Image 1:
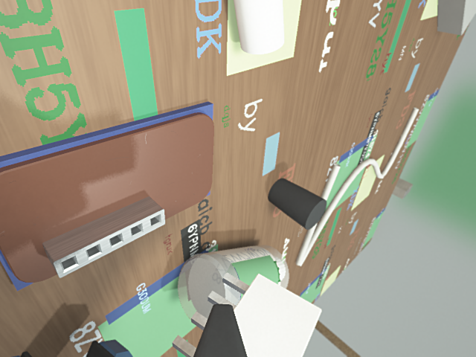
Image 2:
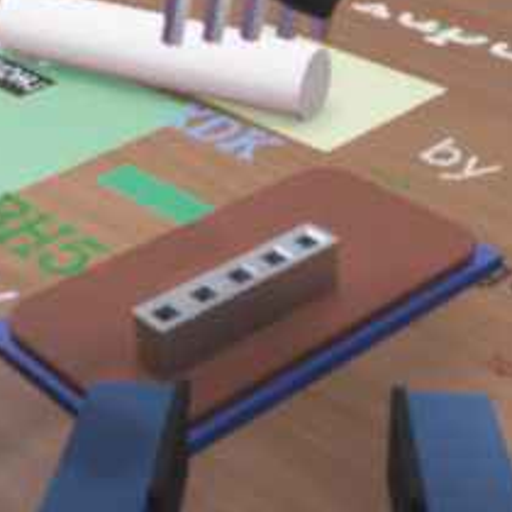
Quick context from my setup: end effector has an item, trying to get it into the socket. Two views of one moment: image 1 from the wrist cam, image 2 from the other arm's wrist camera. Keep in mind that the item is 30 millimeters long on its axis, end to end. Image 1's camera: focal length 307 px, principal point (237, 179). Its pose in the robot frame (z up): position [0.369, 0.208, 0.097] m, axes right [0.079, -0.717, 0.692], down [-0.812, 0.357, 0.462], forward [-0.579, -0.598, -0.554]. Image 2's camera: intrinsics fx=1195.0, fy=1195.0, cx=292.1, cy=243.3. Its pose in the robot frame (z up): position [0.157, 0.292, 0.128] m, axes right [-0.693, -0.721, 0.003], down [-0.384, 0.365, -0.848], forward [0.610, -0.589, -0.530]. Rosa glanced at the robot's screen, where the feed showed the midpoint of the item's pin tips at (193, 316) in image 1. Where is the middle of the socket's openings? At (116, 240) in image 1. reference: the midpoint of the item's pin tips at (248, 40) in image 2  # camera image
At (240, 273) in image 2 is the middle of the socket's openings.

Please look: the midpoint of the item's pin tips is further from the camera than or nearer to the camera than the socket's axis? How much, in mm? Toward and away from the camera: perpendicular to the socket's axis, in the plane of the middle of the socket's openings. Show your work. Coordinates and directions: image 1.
Image 1: leading end at (193, 316), socket at (116, 240)
Image 2: leading end at (248, 40), socket at (240, 273)
Let g be the gap along the axis, d the offset away from image 1's camera, and s the offset to the right in image 1
s ≈ 2.9 mm
In image 1 it looks 30.8 mm out along the axis: 0.74 g + 0.67 d - 0.01 s = 30.8
In image 2 it looks 35.3 mm out along the axis: 0.84 g - 0.28 d + 0.47 s = 35.3
Solving: g = 40.7 mm, d = 1.0 mm
=> Further, 1.0 mm

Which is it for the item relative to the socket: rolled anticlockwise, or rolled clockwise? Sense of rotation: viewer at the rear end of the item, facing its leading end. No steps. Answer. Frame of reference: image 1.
Anticlockwise

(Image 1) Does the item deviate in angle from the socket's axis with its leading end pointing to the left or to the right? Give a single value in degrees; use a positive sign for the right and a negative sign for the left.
-13

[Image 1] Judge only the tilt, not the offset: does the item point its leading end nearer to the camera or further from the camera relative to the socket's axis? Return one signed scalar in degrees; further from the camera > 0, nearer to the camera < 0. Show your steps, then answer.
If it were straight, the item would be seen about 66° from end-on
It's seen about 73° from end-on
Its rear end leans 73 - 66 = 7° further from the camera, so its leading end points nearer to the camera
=> -7
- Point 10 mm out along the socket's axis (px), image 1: (130, 257)
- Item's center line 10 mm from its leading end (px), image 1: (222, 336)
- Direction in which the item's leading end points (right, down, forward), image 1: [-0.85, -0.38, 0.37]
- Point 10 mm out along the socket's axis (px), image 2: (239, 222)
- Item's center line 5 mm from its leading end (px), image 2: (255, 8)
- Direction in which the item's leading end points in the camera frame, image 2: [-0.21, 0.90, 0.38]
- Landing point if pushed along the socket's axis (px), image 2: (252, 266)
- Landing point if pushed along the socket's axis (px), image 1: (124, 236)

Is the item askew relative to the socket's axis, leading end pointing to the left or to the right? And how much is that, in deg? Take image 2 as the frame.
Left, 12 deg

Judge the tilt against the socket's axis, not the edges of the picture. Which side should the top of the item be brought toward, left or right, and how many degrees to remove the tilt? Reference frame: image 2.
Left, 12°
